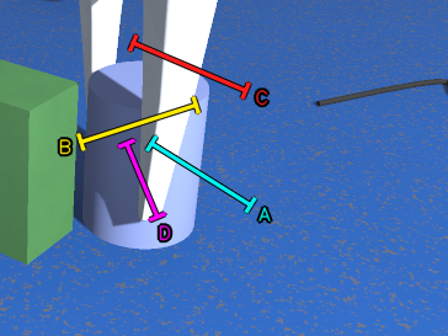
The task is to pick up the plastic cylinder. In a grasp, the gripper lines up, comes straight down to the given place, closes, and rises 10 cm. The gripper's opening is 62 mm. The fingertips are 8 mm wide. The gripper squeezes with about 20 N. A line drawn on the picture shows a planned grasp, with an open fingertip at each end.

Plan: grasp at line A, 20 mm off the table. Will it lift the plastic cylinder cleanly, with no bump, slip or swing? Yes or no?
No
